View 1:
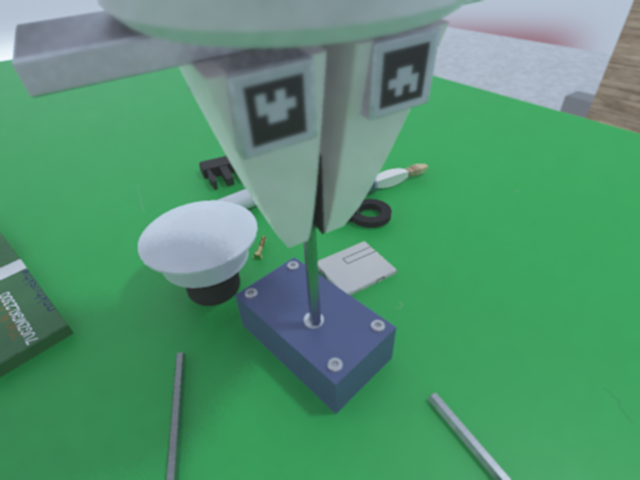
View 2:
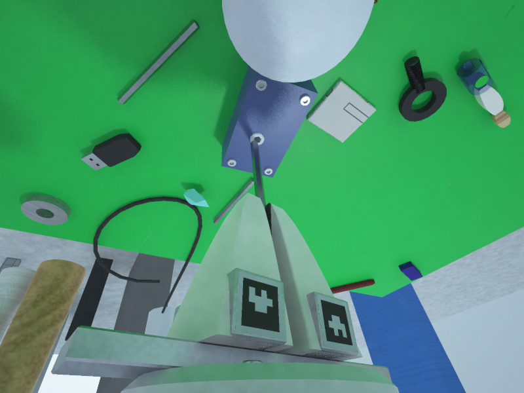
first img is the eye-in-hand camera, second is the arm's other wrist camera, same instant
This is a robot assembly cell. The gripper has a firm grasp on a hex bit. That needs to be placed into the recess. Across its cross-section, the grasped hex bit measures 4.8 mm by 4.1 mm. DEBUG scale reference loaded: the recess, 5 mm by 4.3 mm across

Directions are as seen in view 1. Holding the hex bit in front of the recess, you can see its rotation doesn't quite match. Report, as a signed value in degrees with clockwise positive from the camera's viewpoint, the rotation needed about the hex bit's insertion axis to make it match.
-16 degrees
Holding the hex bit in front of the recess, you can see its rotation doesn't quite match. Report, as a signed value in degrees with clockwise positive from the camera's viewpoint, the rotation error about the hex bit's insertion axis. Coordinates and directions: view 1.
+16 degrees
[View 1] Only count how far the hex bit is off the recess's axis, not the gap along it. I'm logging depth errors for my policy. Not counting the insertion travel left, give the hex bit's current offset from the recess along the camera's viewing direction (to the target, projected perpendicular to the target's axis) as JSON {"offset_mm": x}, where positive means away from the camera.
{"offset_mm": -2.7}
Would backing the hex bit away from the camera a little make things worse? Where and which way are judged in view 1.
No
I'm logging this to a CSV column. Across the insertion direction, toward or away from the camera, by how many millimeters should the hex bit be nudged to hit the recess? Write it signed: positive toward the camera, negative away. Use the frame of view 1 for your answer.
-2.7
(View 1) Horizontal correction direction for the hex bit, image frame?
left
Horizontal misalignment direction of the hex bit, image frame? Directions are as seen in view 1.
right
